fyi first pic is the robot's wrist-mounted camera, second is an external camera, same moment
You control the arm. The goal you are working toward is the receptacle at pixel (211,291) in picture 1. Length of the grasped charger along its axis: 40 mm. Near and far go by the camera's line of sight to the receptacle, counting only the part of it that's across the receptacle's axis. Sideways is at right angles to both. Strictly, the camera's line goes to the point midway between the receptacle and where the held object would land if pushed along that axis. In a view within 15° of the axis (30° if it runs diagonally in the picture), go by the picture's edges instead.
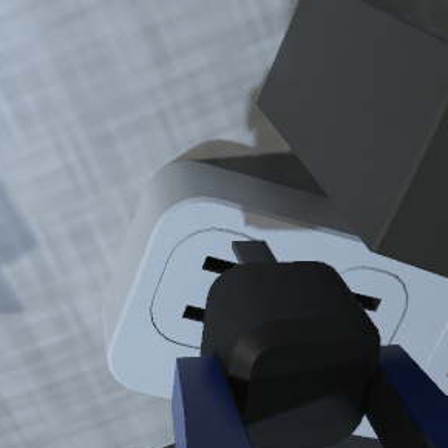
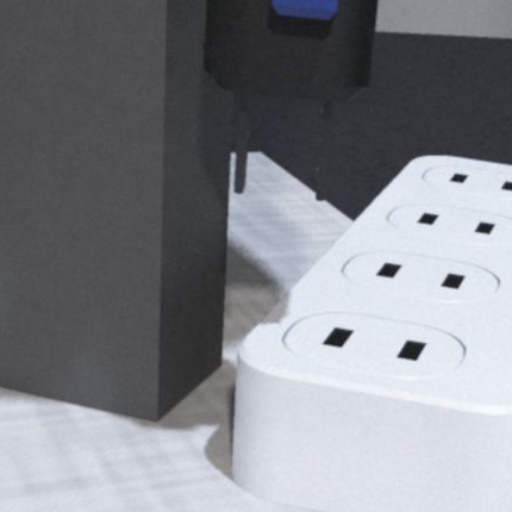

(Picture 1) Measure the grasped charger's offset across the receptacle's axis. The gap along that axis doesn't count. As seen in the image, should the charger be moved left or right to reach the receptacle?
Left

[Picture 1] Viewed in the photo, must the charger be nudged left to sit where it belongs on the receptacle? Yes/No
Yes

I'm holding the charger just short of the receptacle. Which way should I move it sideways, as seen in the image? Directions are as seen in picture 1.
Left.

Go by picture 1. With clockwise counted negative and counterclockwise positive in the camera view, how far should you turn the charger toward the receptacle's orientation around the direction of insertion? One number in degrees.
-15.5°

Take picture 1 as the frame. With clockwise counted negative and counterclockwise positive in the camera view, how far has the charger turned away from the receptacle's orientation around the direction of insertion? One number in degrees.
+15.5°

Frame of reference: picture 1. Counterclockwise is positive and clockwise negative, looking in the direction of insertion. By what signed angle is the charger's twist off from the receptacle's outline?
+15.5°

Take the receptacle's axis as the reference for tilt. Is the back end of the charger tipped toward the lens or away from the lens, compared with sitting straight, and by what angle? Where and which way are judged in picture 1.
Away from the lens, 1.6°

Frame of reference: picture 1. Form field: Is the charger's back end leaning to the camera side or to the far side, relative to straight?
The back end leans 1.6° to the far side.

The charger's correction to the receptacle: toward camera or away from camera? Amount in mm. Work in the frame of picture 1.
Away from camera, 15 mm.

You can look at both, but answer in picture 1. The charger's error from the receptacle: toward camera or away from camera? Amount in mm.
Toward camera, 15 mm.

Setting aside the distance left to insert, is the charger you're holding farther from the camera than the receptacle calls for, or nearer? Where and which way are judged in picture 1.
Nearer

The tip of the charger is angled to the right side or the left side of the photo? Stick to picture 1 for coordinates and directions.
It is angled to the left side.

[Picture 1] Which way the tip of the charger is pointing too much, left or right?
It points too much to the left.

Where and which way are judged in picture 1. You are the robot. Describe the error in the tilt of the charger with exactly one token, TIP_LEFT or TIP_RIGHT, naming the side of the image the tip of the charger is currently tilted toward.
TIP_LEFT
